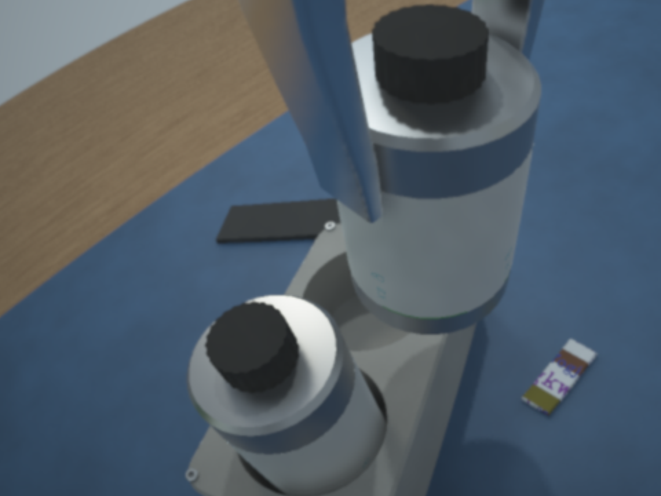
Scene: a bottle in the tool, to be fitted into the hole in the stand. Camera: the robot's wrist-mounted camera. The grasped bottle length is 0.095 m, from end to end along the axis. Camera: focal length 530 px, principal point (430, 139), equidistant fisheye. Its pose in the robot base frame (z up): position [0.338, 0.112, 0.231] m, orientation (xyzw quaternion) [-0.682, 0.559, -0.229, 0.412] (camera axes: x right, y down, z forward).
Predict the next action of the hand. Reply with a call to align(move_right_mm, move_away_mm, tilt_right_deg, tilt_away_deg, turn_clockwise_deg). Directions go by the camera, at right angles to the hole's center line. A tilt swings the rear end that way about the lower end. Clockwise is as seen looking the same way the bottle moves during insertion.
align(-27.2, 36.8, -7, 8, 0)
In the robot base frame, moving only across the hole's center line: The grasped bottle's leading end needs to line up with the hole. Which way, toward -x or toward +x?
+x
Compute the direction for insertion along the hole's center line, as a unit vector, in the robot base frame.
[0.00, 0.00, -1.00]
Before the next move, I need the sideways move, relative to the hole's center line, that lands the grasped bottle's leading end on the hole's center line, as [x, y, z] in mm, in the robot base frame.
[17.3, 42.4, 0.0]
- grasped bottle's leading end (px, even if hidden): (430, 269)
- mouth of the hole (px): (367, 293)
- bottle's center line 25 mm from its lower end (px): (430, 223)
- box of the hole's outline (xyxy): [301, 244, 435, 350]
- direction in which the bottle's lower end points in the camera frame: [0.00, 0.77, 0.64]
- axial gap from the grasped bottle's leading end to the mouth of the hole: 0.0442 m
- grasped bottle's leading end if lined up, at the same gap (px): (342, 225)
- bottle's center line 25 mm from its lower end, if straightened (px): (419, 218)
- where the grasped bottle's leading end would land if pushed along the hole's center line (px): (446, 338)
